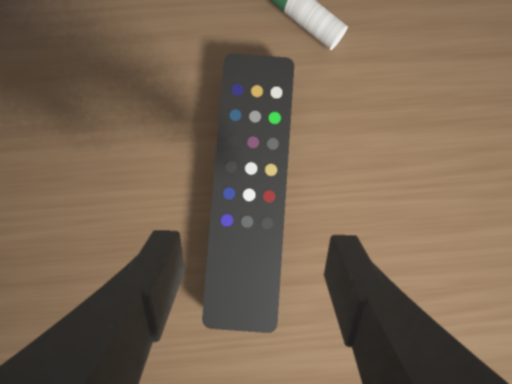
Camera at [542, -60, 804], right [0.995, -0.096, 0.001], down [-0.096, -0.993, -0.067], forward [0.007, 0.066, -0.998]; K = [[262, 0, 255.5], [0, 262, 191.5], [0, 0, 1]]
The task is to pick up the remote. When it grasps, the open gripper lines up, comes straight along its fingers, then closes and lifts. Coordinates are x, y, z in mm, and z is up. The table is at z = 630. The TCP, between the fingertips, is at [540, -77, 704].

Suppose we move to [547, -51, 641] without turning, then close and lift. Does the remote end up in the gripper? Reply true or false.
false

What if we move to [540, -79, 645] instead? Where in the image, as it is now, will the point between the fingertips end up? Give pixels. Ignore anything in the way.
[255, 241]

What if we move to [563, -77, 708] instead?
[318, 249]

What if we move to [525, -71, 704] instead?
[213, 242]

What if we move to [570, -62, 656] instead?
[305, 209]

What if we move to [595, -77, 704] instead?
[399, 240]

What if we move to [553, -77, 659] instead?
[278, 237]

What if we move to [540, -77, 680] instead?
[254, 245]

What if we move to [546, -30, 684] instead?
[258, 145]
